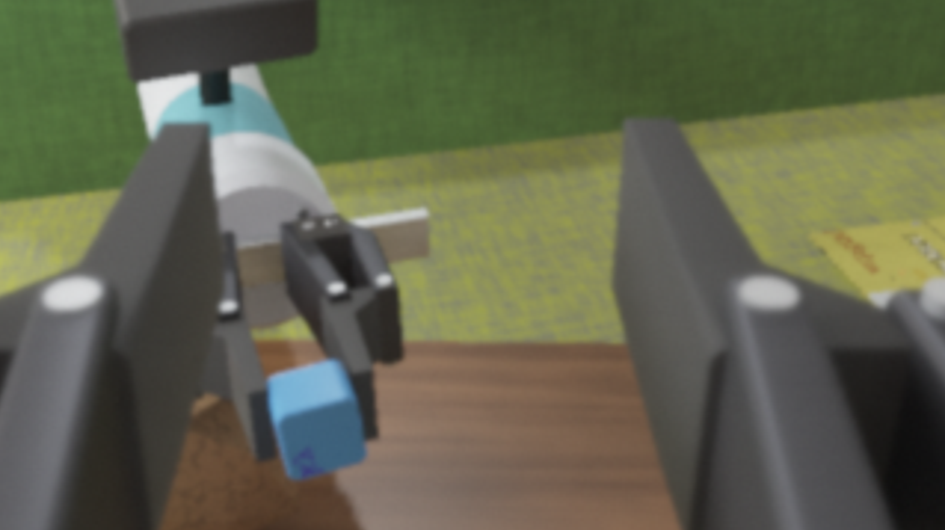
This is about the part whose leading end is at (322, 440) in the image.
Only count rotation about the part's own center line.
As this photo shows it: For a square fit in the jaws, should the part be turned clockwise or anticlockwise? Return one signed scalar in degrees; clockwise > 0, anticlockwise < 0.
6
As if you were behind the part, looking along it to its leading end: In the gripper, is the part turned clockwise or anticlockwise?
Clockwise
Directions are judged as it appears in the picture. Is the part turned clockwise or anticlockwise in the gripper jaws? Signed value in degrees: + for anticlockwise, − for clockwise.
6
